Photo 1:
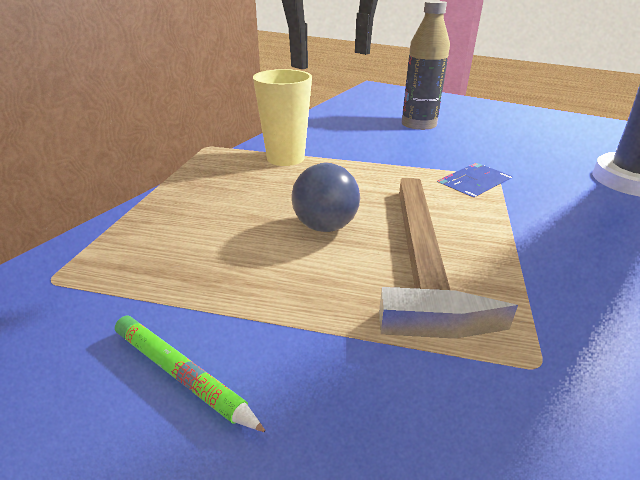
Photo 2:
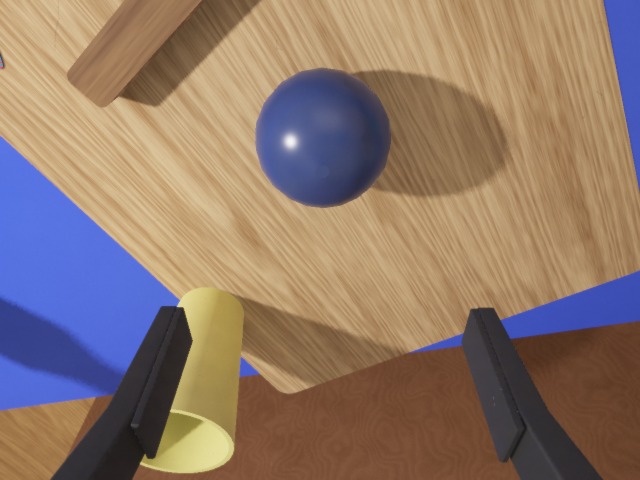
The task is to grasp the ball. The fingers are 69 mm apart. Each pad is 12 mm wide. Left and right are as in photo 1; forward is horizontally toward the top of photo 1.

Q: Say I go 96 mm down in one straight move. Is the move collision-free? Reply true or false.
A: true
